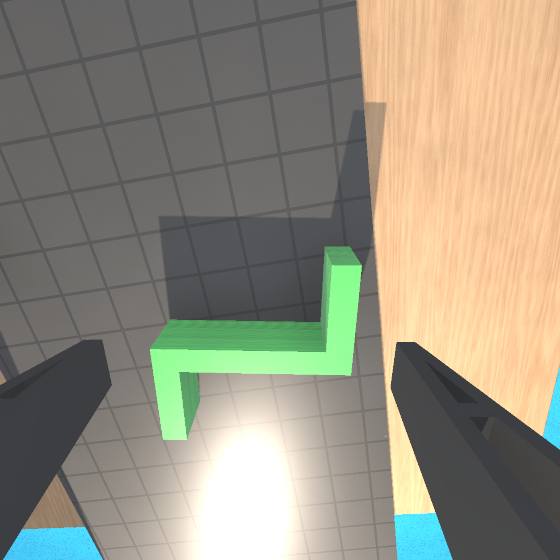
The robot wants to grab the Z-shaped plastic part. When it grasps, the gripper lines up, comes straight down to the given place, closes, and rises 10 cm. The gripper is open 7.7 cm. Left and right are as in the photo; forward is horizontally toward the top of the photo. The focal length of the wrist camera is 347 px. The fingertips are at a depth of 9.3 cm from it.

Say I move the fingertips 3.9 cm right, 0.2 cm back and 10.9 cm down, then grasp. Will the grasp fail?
No.
